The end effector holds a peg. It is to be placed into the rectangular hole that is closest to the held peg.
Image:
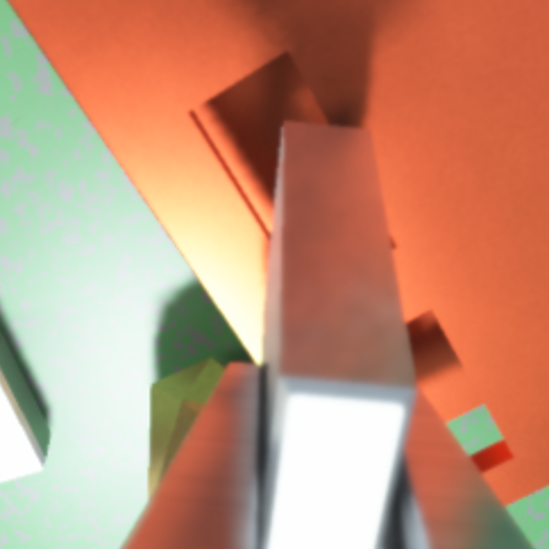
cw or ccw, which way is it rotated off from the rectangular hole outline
cw
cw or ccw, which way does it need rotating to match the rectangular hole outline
ccw
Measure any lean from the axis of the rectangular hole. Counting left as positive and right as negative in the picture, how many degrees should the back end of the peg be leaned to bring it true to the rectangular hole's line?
-5.5°
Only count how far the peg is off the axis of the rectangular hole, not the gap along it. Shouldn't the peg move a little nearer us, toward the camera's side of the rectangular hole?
Yes
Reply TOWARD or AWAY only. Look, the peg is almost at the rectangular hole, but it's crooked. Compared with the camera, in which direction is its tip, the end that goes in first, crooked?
TOWARD
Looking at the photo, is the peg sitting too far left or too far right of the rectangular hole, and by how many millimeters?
Too far right, 0.8 mm
